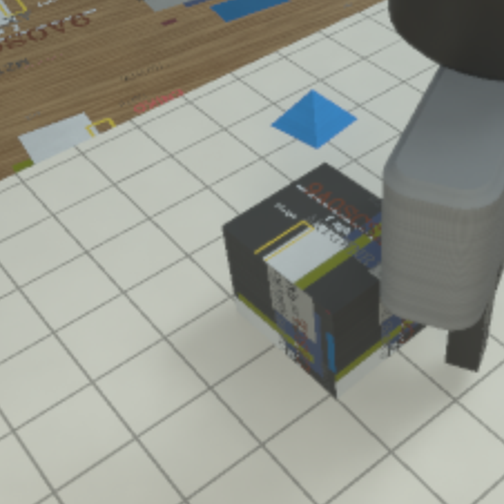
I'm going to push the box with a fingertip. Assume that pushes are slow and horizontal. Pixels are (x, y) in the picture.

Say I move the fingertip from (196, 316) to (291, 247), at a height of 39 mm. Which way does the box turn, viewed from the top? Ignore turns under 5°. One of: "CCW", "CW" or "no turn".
CW
